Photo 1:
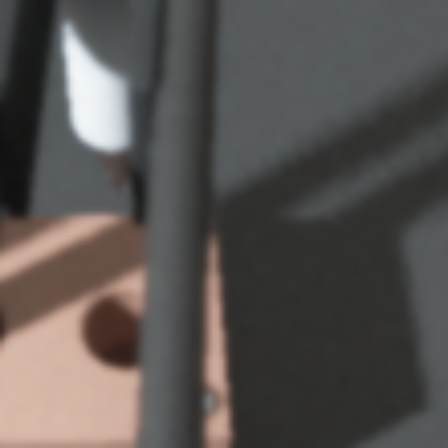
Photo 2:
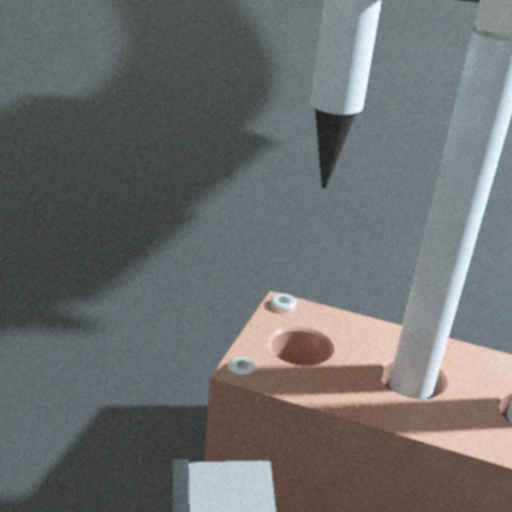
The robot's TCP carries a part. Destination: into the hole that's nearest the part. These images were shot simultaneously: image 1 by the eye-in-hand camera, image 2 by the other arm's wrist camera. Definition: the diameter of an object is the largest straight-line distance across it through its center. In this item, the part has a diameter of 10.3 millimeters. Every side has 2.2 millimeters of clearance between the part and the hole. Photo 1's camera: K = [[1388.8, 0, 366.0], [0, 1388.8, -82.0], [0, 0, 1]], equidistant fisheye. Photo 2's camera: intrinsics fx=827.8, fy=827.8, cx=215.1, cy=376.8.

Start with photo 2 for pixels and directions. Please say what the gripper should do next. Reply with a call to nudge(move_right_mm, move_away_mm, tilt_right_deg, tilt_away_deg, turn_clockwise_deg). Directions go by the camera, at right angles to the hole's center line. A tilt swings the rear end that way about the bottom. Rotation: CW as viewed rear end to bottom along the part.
nudge(0.1, 0.0, 0, 0, 0)
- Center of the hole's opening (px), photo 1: x=128, y=327
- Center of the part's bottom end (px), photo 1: x=119, y=190
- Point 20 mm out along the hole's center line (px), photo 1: x=123, y=266
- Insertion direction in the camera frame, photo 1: [-0.11, 0.69, 0.71]
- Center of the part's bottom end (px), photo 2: x=324, y=187
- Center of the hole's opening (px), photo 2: x=301, y=345
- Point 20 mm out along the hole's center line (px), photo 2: x=311, y=274
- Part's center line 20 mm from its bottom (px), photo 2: x=338, y=93
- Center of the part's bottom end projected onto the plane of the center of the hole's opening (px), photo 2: x=300, y=345
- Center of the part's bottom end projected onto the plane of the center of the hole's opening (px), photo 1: x=129, y=327
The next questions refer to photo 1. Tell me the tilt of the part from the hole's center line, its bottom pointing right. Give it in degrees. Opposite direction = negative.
0
